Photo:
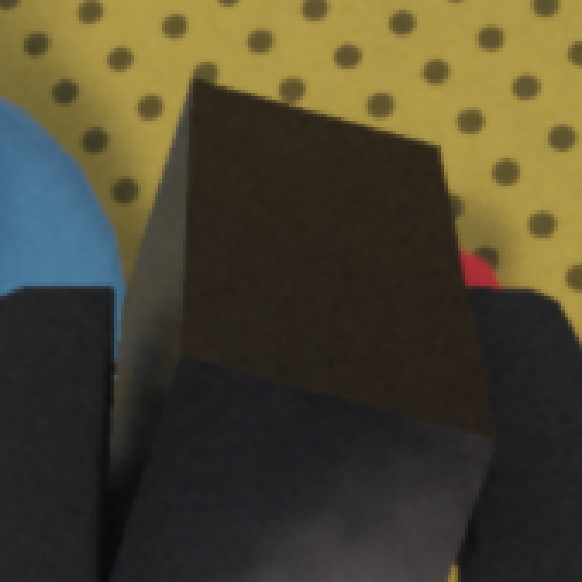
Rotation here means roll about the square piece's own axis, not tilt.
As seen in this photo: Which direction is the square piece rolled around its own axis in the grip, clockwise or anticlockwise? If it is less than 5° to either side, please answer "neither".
Clockwise

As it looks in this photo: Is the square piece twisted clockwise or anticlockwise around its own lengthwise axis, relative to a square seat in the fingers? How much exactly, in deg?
Clockwise, 16°

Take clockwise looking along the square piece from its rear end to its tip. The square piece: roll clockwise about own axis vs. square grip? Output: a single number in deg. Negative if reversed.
16

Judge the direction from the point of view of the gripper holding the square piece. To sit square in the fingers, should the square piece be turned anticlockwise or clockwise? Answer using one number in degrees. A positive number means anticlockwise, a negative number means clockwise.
16
